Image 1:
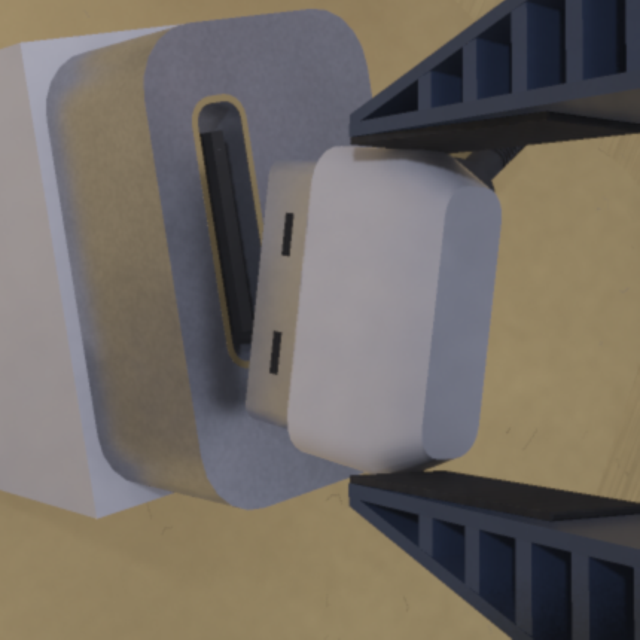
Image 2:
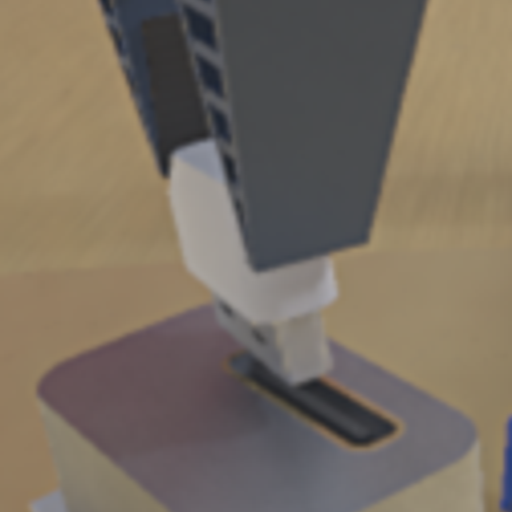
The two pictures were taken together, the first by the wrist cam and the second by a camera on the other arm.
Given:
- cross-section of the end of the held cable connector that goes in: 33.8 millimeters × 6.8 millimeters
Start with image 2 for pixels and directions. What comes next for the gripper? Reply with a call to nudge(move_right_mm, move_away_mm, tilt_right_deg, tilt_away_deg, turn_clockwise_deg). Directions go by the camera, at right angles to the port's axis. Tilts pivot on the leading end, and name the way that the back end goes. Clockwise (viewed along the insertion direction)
nudge(4.1, -6.8, 5, -6, -12)
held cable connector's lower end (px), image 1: [274, 289]
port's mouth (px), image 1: [236, 230]
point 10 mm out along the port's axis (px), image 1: [292, 228]
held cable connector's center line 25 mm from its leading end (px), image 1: [445, 320]
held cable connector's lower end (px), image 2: [271, 343]
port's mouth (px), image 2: [308, 394]
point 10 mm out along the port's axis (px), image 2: [299, 329]
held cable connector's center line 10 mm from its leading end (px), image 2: [256, 277]
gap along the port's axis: 5.1 mm
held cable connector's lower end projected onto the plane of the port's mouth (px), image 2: [276, 375]
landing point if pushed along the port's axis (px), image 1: [247, 289]
